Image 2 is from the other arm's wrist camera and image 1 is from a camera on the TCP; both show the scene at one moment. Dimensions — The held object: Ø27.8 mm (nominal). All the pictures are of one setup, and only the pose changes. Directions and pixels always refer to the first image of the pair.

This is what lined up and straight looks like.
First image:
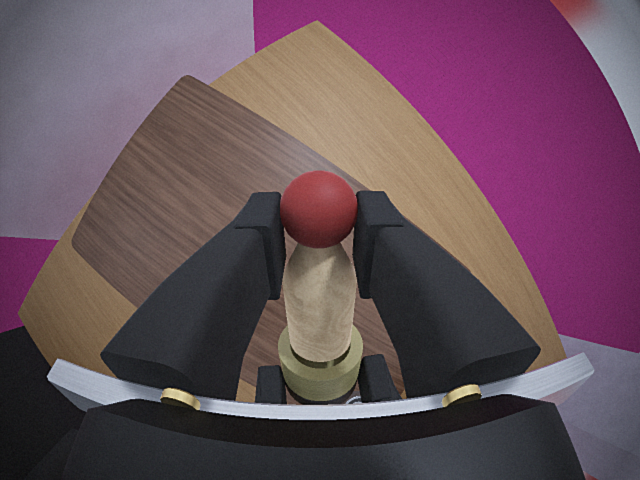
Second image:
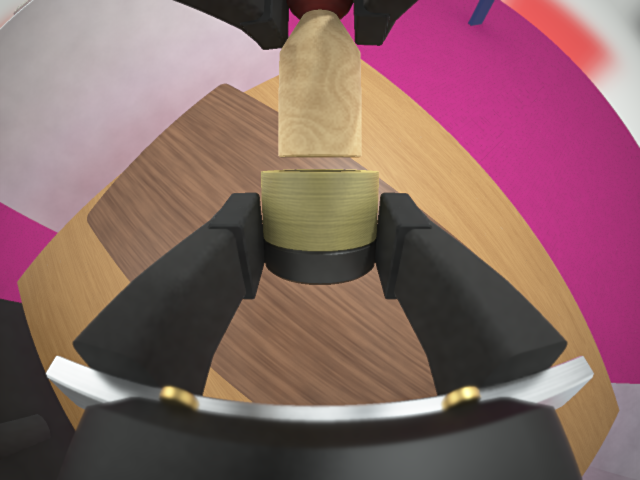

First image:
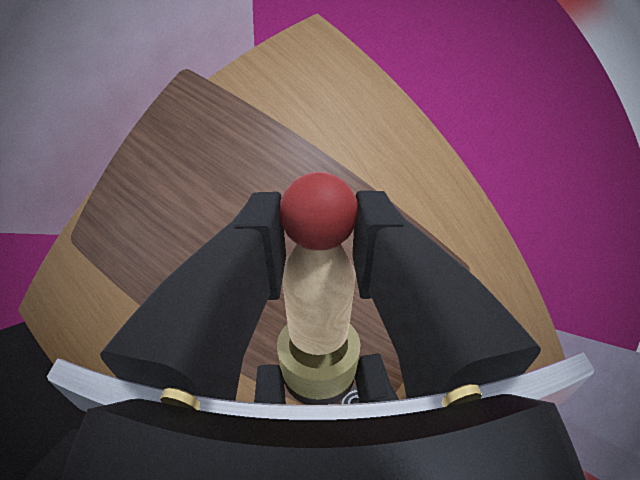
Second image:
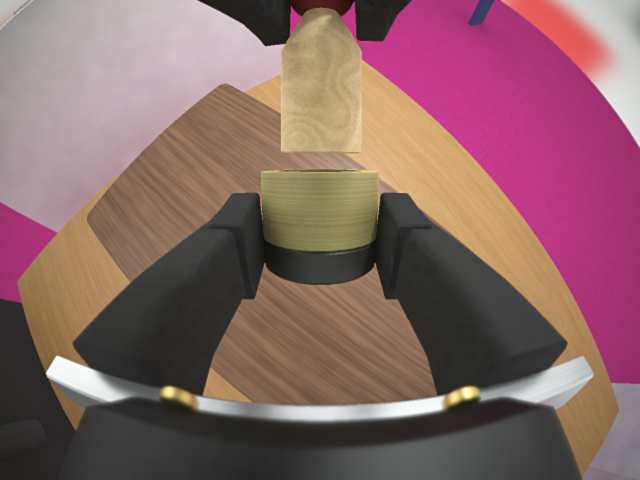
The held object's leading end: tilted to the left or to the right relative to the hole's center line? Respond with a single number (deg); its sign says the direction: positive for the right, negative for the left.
-0.4

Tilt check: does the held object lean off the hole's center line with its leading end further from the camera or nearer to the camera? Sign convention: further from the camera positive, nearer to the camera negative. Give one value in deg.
3.0

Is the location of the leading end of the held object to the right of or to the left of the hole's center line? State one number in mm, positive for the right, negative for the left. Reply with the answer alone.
0.1

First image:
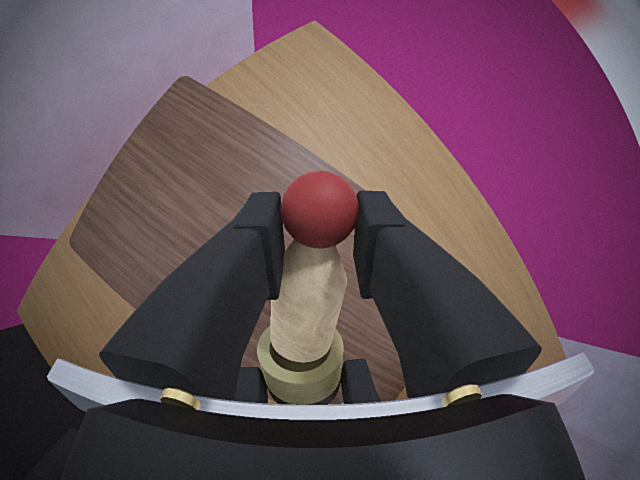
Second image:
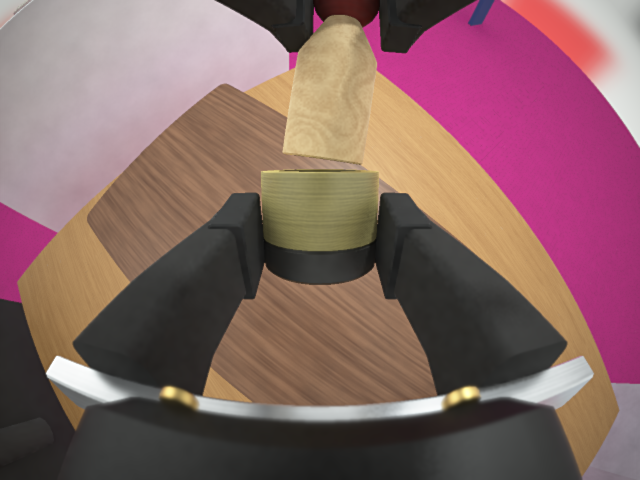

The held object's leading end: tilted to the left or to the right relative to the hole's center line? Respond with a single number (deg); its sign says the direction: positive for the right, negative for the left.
-8.2

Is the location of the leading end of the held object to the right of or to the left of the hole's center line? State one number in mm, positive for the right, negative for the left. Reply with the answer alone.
0.9

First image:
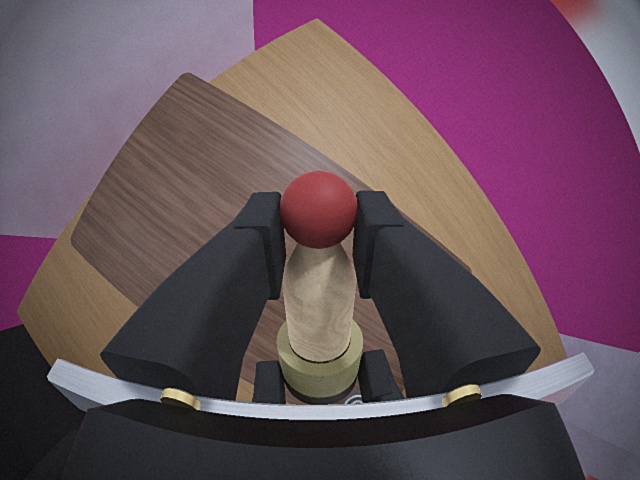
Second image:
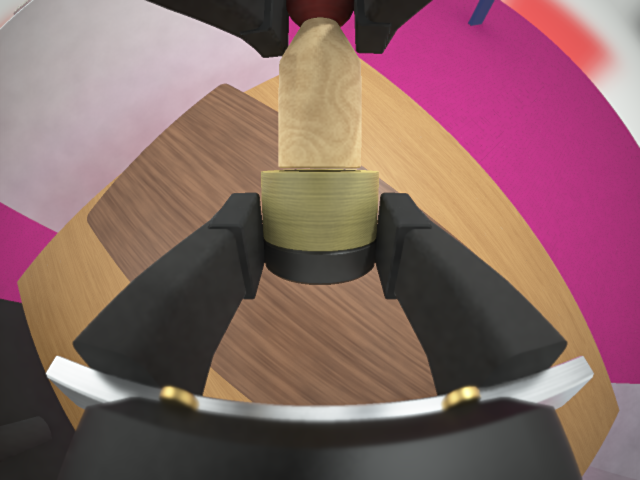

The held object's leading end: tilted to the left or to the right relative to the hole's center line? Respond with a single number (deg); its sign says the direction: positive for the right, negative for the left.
-0.2

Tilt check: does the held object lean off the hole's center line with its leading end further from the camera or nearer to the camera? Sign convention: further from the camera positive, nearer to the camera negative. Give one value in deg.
0.3

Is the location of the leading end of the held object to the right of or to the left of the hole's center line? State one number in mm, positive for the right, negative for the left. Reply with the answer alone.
-0.1
